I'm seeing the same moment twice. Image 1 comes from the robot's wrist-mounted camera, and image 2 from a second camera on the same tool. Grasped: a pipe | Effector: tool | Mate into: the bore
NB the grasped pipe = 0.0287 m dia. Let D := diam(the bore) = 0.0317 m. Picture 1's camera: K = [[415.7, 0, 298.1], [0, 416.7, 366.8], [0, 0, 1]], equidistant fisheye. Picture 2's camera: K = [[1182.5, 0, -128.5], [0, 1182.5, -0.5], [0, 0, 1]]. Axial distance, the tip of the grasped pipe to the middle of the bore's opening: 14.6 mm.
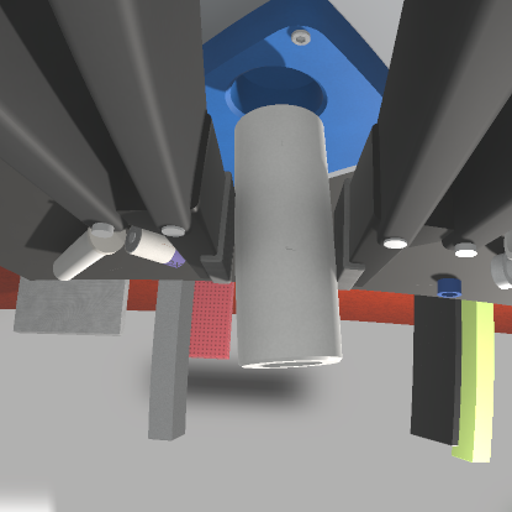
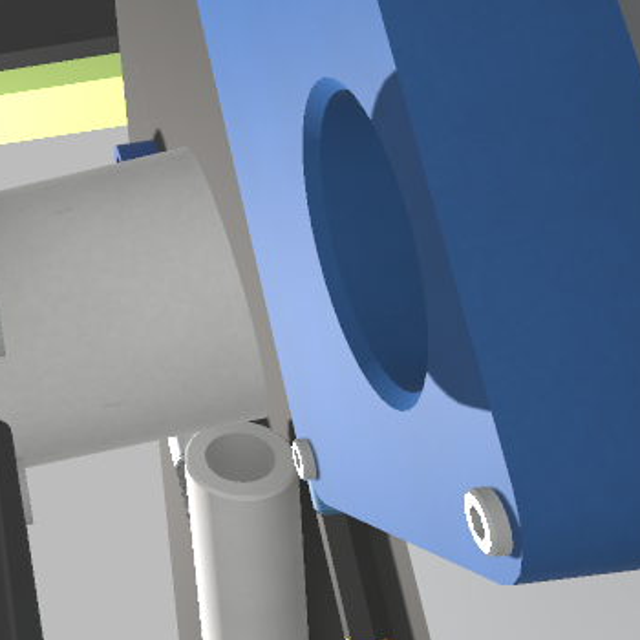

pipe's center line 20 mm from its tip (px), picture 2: (39, 319)
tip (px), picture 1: (279, 131)

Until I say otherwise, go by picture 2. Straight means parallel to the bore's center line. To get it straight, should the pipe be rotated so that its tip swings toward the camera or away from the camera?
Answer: Away from the camera

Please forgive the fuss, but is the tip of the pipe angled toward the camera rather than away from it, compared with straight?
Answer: Yes
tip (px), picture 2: (222, 278)
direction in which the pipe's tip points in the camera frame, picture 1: [-0.05, -1.00, 0.06]
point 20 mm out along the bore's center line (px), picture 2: (168, 266)
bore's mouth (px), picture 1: (276, 99)

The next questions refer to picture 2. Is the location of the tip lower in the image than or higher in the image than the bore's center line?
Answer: lower

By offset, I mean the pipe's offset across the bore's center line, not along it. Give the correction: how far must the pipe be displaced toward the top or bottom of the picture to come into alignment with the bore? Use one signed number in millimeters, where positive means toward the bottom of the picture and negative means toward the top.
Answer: -2 mm
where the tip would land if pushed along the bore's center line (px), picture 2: (360, 258)

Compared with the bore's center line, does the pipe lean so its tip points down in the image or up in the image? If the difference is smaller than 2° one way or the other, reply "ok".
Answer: up

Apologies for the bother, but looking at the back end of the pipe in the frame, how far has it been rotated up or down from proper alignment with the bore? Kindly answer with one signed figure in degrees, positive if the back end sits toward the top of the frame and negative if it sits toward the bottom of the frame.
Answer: -4°
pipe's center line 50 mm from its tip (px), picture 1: (285, 276)
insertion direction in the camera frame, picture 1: [0.05, -1.00, 0.06]
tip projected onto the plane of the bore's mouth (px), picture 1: (281, 98)
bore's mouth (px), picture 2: (357, 239)
